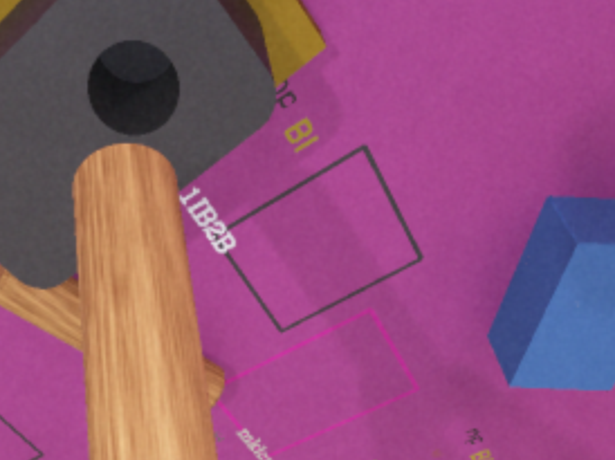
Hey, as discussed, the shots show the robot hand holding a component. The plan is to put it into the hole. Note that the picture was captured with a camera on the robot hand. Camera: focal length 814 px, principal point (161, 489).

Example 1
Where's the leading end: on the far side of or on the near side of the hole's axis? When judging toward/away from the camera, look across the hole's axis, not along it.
Far side
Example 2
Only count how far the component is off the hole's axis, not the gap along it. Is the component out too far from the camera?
Yes
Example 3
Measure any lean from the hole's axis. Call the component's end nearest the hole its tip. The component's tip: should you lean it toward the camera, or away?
away
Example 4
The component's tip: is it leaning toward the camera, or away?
toward
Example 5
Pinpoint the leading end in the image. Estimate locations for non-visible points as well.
(124, 181)
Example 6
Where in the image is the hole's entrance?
(133, 89)
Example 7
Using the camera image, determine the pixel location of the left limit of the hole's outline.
(87, 85)
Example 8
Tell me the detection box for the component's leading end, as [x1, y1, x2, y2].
[82, 145, 166, 213]
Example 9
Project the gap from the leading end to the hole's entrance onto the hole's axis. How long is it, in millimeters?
41.8 mm
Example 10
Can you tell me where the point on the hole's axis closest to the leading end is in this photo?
(129, 171)
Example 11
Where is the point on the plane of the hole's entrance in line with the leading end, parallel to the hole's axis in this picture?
(129, 98)
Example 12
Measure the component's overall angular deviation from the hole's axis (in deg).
15°
